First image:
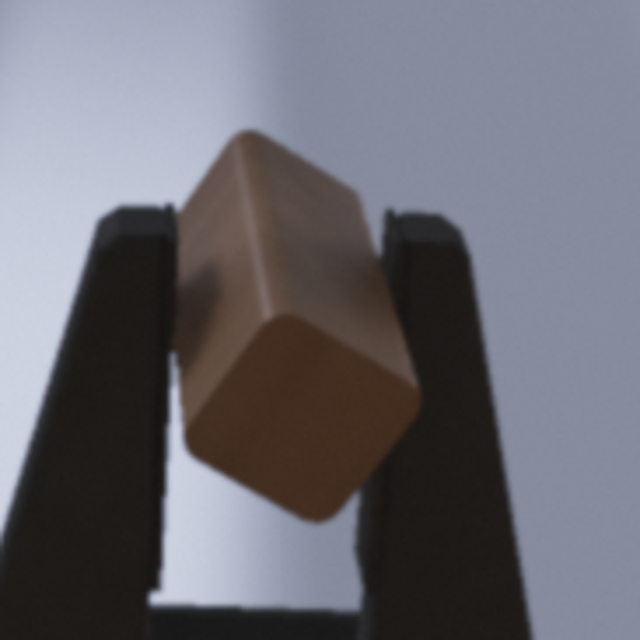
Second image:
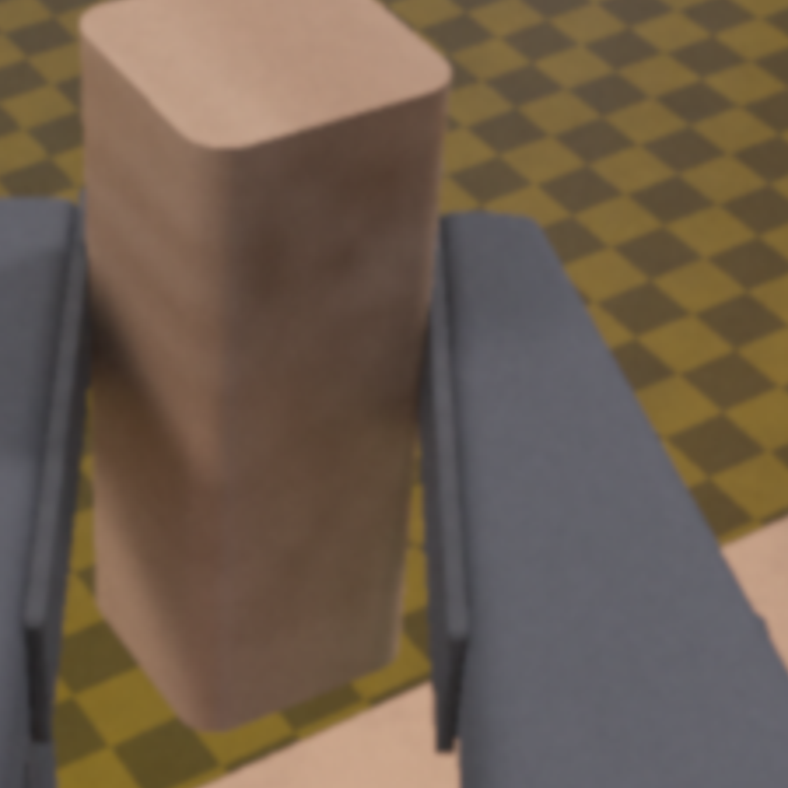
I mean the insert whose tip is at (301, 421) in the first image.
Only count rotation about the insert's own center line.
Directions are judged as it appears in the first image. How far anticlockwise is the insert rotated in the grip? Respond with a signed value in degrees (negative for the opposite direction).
-31

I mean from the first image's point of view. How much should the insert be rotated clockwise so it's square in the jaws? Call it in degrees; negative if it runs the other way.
-31

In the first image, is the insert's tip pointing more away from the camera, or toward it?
Toward
